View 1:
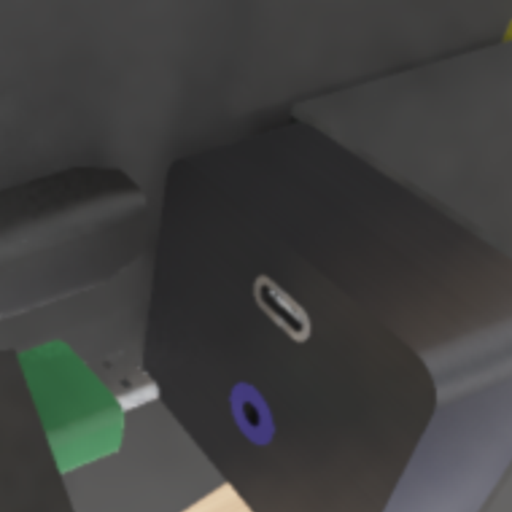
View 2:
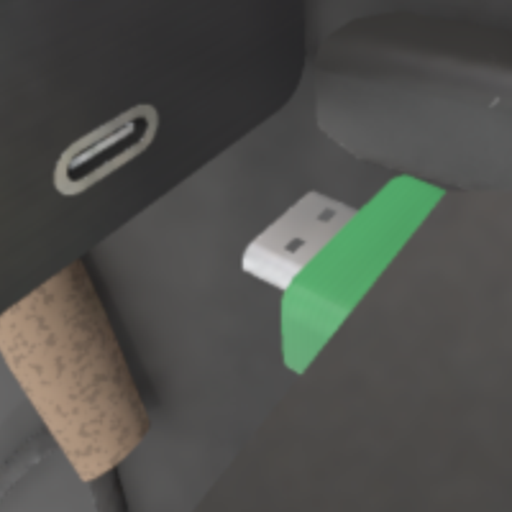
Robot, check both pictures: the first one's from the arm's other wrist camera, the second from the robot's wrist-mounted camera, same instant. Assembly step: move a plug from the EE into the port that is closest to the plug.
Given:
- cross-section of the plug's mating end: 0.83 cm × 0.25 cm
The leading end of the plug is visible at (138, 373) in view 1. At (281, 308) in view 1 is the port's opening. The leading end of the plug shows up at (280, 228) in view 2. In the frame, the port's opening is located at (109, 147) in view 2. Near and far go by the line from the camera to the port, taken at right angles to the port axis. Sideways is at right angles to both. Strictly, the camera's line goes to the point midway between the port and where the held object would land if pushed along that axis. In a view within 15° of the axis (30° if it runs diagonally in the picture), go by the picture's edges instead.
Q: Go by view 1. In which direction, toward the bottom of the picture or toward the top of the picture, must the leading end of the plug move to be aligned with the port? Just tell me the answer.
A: Up
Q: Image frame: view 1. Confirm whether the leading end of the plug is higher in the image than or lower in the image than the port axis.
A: Lower
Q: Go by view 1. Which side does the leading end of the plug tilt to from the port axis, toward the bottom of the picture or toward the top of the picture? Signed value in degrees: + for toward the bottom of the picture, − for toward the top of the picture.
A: -1
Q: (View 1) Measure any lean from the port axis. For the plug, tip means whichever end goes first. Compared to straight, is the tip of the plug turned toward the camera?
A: No
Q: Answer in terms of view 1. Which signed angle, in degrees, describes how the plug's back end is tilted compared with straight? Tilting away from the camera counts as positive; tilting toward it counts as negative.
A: -4°
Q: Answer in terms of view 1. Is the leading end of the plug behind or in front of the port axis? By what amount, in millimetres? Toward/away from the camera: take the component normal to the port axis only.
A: 1.3 mm in front
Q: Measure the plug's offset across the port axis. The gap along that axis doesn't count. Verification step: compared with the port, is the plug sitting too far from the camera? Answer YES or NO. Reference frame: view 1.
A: NO
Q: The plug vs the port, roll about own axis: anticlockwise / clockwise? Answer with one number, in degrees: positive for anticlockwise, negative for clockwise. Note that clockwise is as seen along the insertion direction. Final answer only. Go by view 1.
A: 2
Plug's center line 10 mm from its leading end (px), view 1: (67, 400)
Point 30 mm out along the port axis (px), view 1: (71, 382)
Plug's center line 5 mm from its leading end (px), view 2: (327, 250)
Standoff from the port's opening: 22.0 mm
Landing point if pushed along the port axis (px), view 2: (88, 160)
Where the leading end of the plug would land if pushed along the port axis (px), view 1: (291, 318)
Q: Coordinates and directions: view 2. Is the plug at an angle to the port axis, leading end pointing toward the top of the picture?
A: Yes
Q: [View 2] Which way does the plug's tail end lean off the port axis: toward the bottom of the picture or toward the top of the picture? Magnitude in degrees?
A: 4 deg down
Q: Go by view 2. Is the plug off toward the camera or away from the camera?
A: toward the camera
